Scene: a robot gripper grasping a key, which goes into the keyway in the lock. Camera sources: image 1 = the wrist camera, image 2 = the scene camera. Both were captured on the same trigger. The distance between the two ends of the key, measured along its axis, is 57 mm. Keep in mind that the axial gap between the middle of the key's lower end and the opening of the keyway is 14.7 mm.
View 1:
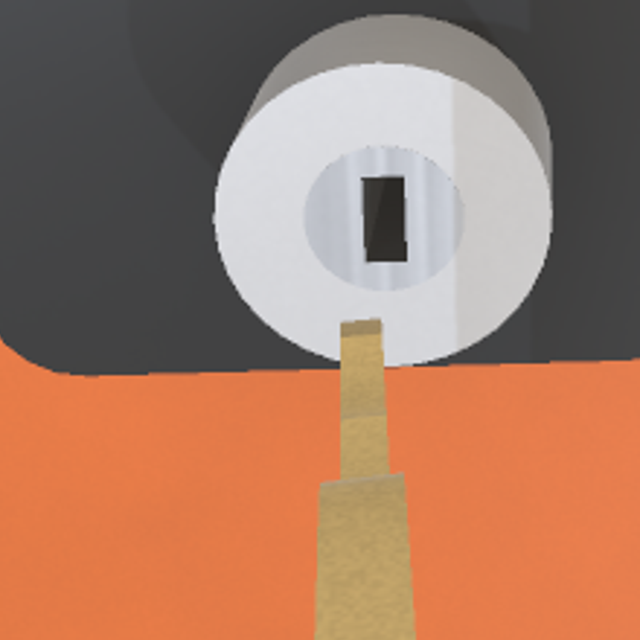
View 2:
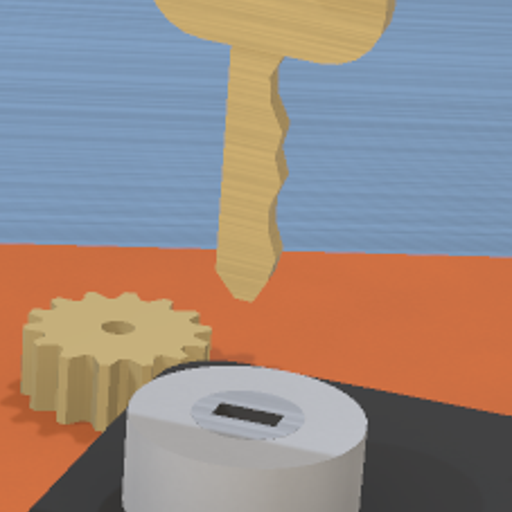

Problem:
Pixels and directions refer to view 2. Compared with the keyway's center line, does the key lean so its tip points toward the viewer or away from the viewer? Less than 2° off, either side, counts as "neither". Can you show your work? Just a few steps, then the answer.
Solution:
If it were straight, the key would be seen about 68° from end-on
It's seen about 59° from end-on
Its back end leans 68 - 59 = 9° toward the viewer, so its tip points away from the viewer
So: Away
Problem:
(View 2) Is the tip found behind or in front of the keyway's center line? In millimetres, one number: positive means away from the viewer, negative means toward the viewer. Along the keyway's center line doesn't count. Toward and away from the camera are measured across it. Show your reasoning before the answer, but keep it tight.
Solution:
View 2: tip at (247, 294), keyway at (247, 414)
View 1: tip at (361, 333), keyway at (384, 219)
Let g be the gap along the axis, d the offset away from view 2's camera, and s the offset to the right in view 2
s ≈ -1.1 mm
In view 2 it looks 13.4 mm out along the axis: 0.91 g + 0.43 d = 13.4
In view 1 it looks 0.3 mm across the axis (right is positive): -0.86 d - 0.51 s = 0.3
Solving: g = 14.6 mm, d = 0.3 mm
So: 0.3
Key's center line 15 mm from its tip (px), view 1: (365, 460)
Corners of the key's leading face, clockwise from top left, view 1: (341, 321), (381, 318), (382, 344), (342, 348)
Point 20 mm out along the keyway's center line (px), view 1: (351, 362)
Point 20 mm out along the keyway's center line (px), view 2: (260, 252)
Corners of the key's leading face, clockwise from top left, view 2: (242, 286), (260, 290), (252, 302), (234, 298)
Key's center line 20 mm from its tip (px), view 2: (259, 135)
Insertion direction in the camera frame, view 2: [-0.09, 0.93, 0.35]
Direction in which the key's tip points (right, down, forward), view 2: [-0.09, 0.87, 0.48]
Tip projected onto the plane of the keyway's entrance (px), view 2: (238, 413)
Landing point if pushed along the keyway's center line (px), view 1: (384, 232)
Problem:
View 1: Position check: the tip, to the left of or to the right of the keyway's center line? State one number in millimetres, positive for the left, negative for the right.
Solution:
-0.3
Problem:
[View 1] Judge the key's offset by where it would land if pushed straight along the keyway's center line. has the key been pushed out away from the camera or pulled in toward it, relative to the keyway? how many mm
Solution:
pushed out away from the camera, 1.1 mm
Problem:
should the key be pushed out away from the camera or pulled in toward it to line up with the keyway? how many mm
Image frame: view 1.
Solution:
pulled in toward the camera, 1.1 mm
